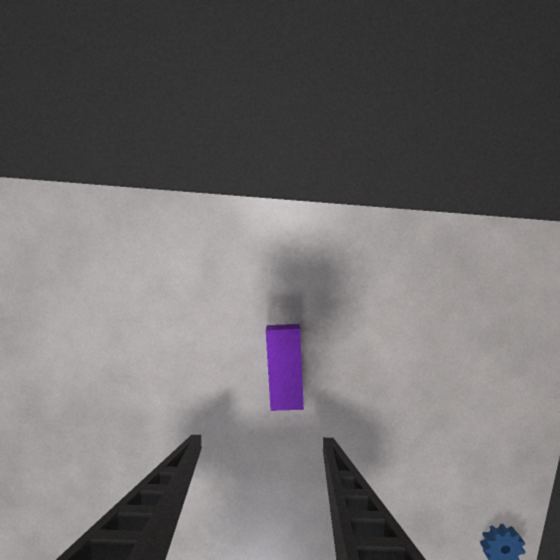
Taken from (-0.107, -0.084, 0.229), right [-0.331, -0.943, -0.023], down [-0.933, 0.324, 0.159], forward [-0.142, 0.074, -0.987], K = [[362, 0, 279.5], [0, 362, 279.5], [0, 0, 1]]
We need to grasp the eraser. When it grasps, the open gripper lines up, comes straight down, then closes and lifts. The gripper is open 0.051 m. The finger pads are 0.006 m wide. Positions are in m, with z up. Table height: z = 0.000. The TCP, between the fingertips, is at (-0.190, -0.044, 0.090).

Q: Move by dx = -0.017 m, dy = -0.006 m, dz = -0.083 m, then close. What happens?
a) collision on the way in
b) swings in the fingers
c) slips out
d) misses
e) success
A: e
